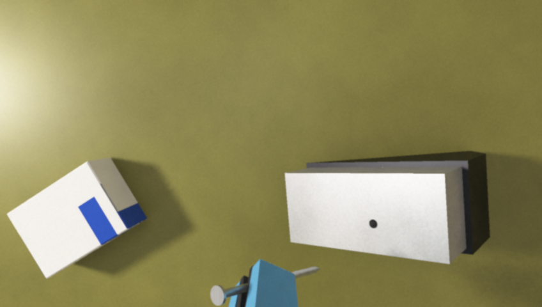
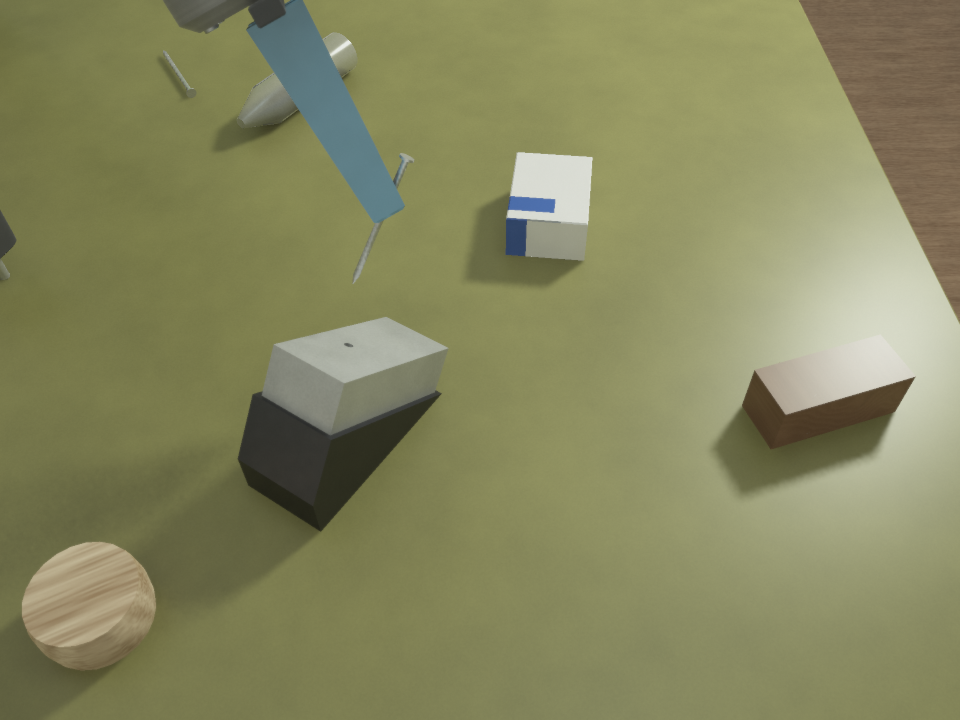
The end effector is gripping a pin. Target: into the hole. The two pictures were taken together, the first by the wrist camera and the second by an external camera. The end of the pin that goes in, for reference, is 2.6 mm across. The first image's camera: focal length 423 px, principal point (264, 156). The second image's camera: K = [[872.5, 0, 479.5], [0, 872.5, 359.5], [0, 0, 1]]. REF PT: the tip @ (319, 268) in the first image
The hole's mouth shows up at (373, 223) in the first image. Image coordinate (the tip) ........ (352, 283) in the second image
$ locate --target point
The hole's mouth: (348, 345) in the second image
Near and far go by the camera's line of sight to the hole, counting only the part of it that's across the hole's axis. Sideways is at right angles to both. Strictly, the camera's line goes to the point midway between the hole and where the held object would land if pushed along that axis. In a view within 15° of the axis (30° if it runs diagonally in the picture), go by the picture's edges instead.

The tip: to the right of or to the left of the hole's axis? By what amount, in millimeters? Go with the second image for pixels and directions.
left, 4.4 mm

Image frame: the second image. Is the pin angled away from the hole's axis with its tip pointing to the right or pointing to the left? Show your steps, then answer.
Tip at (352, 283)
50 mm back along its center line: (402, 166)
If it were straight, that would be at (385, 157)
The difference has a component of 18.7 px to the right
At about 2.78 px/mm, that's 18.7 / 2.78 = 6.7 mm
Its tail end leans asin(6.7 / 50) = 8° that way, so its tip points to the left
Final answer: left

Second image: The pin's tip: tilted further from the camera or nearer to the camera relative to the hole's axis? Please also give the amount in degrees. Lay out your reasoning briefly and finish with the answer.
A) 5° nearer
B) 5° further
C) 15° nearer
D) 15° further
If it were straight, the pin would be seen about 72° from end-on
It's seen about 67° from end-on
Its tail end leans 72 - 67 = 5° nearer to the camera, so its tip points further from the camera
Final answer: B

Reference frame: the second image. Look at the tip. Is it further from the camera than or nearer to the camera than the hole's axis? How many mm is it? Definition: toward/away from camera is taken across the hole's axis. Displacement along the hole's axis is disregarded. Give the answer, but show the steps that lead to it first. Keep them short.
The second image: tip at (352, 283), hole at (348, 345)
The first image: tip at (319, 268), hole at (373, 223)
Let g be the gap along the axis, d the offset away from the second image's camera, and s the offset to the right in the second image
s ≈ -4.4 mm
In the second image it looks 23.3 mm out along the axis: 0.93 g + 0.37 d = 23.3
In the first image it looks 26.1 mm out along the axis: 0.5 g + 0.86 d + 0.06 s = 26.1
Solving: g = 16.7 mm, d = 20.9 mm
Final answer: further, 20.9 mm

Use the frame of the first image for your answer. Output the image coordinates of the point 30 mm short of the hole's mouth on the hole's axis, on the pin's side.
(332, 244)

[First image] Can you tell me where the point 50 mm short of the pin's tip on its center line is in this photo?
(226, 293)

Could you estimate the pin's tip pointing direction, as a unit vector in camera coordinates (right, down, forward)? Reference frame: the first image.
[0.65, 0.05, 0.76]

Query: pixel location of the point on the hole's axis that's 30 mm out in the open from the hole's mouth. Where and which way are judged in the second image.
(368, 270)

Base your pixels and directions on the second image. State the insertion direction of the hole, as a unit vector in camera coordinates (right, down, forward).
[-0.29, 0.89, 0.35]

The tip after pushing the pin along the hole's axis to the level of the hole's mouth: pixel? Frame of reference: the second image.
(342, 323)

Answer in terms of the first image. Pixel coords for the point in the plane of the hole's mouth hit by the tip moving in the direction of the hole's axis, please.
(341, 256)

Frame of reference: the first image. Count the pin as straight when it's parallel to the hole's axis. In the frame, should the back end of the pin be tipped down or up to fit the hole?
down

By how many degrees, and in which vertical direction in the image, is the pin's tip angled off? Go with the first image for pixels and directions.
8° down
